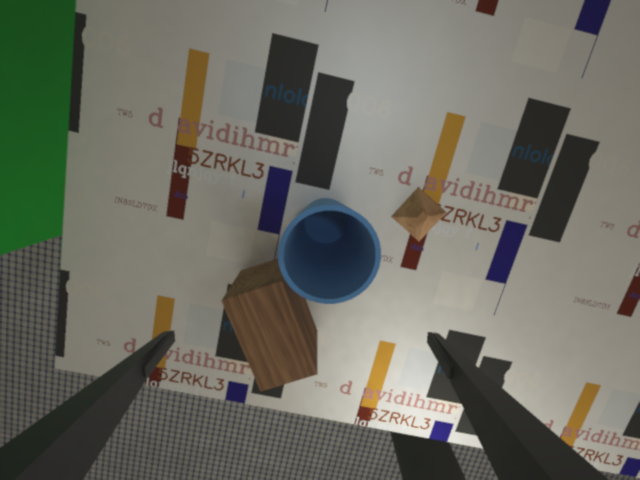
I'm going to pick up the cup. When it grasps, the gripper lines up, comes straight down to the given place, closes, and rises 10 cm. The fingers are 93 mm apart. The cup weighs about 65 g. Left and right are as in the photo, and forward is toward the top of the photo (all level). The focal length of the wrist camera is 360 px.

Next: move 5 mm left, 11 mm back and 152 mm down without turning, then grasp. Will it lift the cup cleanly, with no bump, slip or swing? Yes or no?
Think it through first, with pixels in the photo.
Open fingertips: [244, 251] and [362, 252]
Their height above the table: 62 mm
Way in: a finger hits the cup at [372, 271].
Answer: No

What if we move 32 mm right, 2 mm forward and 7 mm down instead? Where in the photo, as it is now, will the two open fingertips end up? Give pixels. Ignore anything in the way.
[264, 320] and [503, 322]

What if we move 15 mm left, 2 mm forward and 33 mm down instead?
[170, 294] and [373, 296]

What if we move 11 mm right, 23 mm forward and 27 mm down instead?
[220, 254] and [437, 256]
